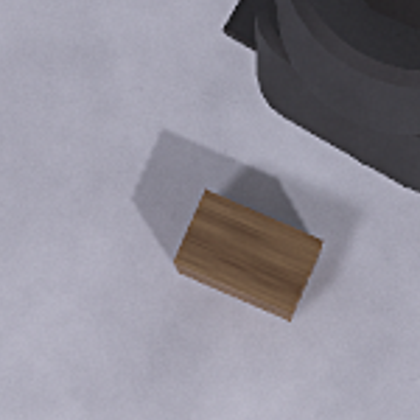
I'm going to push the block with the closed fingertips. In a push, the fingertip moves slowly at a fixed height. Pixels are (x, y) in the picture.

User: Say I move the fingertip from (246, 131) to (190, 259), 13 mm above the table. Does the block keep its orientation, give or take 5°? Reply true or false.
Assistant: false
